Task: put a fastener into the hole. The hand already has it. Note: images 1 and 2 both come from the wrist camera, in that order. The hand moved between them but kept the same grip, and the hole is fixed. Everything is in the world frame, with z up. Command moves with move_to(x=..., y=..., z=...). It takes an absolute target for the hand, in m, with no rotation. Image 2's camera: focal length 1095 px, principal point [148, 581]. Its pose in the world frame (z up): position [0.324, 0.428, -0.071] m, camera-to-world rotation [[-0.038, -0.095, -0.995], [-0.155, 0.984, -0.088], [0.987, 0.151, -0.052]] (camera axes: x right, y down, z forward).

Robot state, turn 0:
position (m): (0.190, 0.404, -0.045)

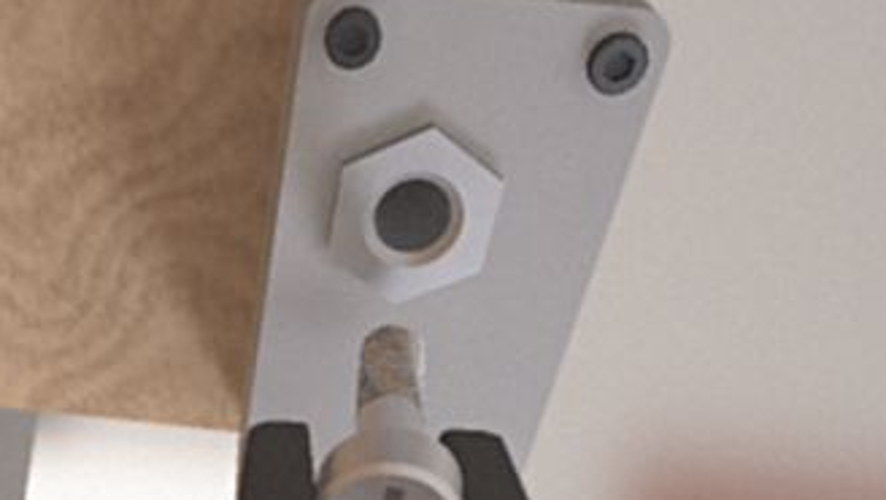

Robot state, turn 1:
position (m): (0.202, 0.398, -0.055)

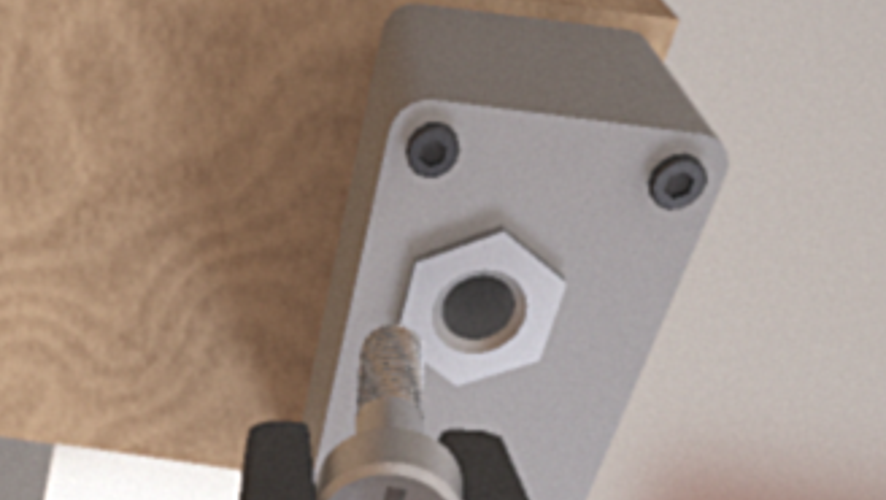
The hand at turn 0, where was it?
(0.190, 0.404, -0.045)
